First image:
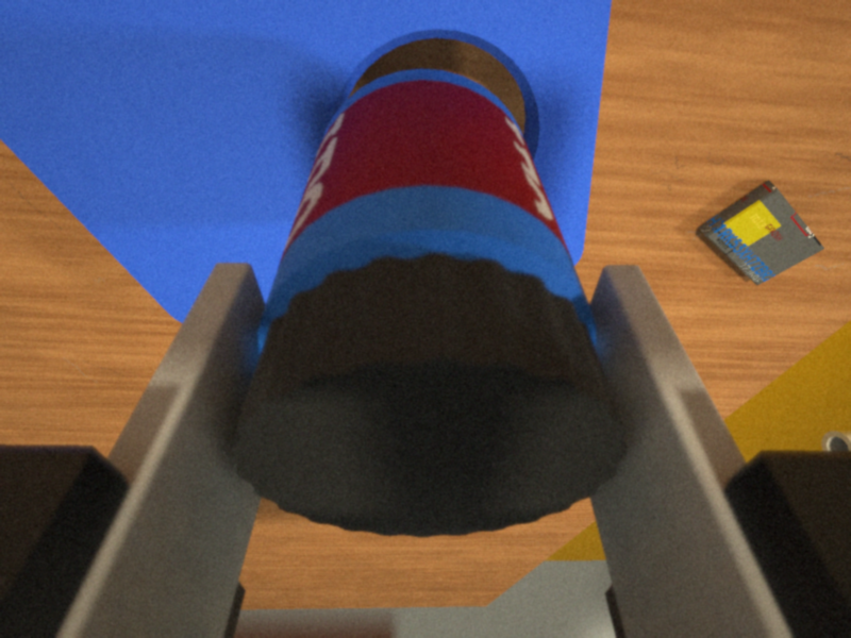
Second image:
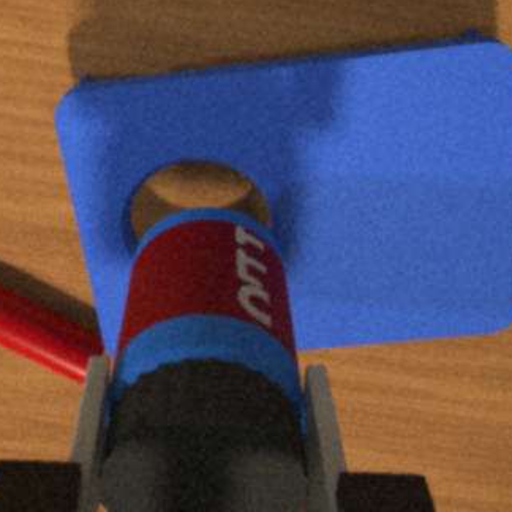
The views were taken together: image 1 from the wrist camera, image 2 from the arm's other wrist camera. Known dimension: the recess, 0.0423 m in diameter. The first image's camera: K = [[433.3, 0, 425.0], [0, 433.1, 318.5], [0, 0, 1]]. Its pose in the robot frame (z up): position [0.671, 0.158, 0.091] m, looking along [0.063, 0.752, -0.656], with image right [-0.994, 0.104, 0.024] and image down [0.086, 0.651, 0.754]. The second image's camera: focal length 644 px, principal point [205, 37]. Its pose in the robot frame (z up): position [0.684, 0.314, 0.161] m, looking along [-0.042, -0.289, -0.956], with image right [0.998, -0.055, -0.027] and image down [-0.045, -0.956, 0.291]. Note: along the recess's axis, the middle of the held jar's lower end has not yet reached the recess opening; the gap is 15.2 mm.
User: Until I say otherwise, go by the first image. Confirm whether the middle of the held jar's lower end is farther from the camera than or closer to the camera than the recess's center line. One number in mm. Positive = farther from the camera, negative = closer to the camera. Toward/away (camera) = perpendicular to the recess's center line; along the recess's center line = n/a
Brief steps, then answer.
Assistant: The first image: leading end at [423, 178], recess at [435, 148]
The second image: leading end at [208, 266], recess at [199, 228]
Let g be the gap along the axis, d the offset away from the first image's camera, and s the offset to the right in the first image
s ≈ -3.0 mm
In the first image it looks 5.3 mm out along the axis: 0.46 g + 0.89 d + 0.03 s = 5.3
In the second image it looks 9.7 mm out along the axis: 0.55 g - 0.83 d + 0.06 s = 9.7
Solving: g = 15.2 mm, d = -1.8 mm
Answer: -1.8
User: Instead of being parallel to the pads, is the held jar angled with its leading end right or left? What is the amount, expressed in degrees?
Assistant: Left, 1°
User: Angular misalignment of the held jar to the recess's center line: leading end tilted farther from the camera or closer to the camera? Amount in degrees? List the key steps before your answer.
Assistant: If it were straight, the held jar would be seen about 31° from end-on
It's seen about 28° from end-on
Its tail end leans 31 - 28 = 3° closer to the camera, so its leading end points farther from the camera
Answer: Farther, 3°
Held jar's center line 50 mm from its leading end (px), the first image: [427, 385]
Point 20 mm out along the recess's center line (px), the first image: [439, 198]
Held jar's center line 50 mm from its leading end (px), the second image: [204, 436]
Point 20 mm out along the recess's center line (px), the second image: [196, 271]
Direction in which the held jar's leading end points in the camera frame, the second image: [0.02, -0.34, 0.94]
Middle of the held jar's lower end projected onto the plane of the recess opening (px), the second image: [209, 233]
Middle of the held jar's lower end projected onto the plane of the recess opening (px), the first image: [421, 141]
